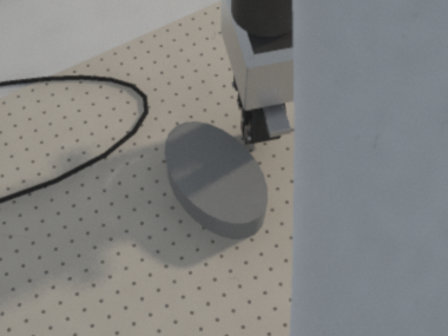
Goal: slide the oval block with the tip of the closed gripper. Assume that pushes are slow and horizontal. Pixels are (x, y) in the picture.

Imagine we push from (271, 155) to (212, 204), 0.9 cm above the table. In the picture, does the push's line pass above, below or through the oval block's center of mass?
Below it

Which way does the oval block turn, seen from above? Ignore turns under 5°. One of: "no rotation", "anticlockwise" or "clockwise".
clockwise
